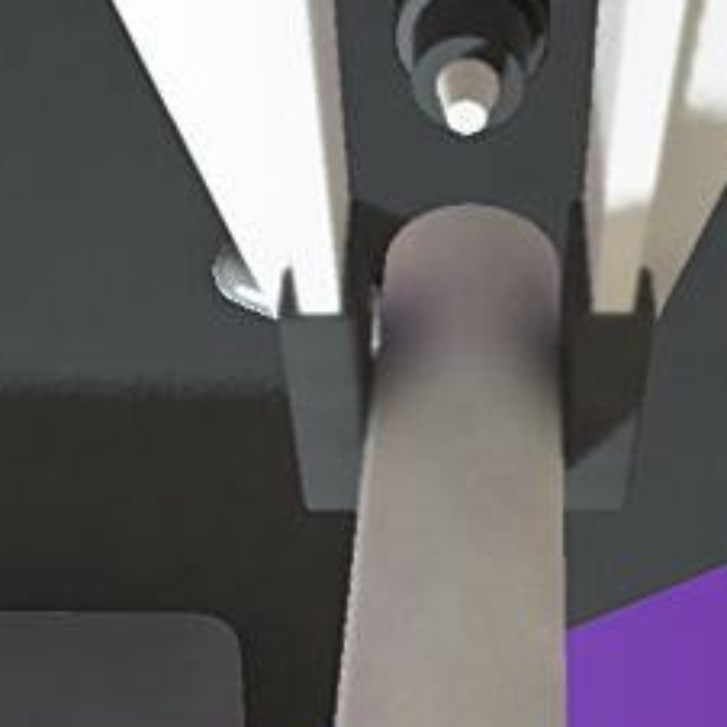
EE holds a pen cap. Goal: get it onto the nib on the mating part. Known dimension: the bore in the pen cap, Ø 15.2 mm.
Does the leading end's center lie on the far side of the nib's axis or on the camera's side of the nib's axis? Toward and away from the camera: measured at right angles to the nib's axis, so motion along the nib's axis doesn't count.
Camera's side
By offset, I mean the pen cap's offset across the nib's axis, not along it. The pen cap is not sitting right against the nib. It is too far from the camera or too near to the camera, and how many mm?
Too near to the camera, by 2.6 mm.
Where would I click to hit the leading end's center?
[472, 269]
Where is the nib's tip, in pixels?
[466, 117]
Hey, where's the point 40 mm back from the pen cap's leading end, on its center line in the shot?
[456, 617]
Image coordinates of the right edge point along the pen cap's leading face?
[558, 273]
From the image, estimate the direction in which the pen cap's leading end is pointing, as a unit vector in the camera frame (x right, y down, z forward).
[0.03, -0.75, 0.66]
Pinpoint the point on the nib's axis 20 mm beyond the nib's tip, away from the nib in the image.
[459, 234]
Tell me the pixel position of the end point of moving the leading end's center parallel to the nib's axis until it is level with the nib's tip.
[480, 99]
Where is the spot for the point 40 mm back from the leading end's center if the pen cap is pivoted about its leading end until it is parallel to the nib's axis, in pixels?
[456, 615]
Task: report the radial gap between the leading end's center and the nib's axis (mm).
3.0 mm
